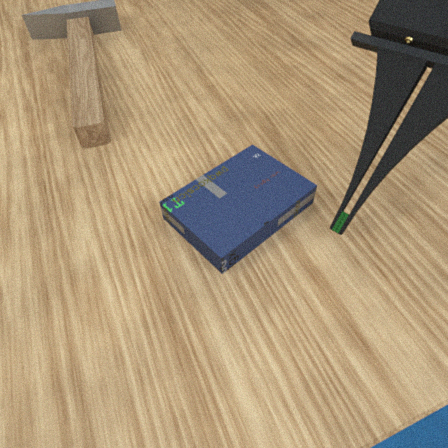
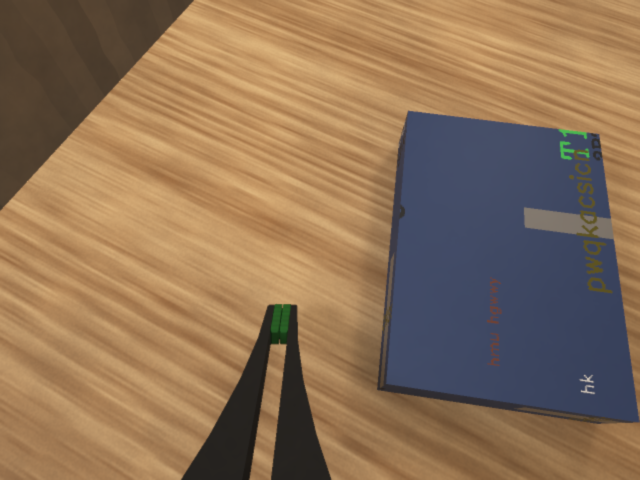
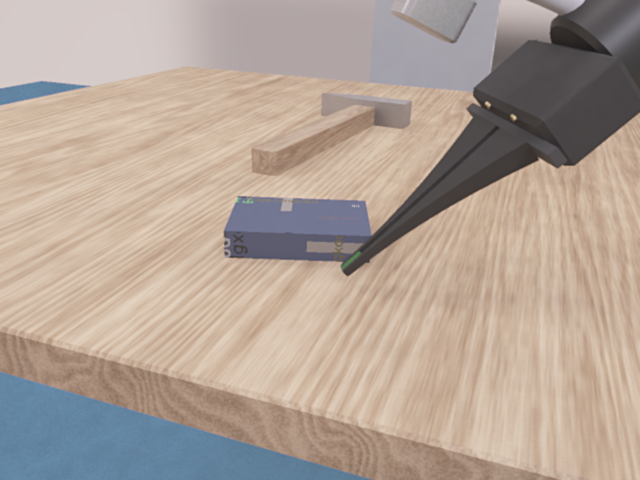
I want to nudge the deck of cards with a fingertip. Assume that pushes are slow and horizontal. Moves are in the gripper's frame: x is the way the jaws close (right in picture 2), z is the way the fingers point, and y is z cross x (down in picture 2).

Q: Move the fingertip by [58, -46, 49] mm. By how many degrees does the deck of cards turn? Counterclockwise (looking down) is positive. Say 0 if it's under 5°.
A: -22

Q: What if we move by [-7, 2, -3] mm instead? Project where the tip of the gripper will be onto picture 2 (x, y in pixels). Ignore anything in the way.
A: [258, 319]
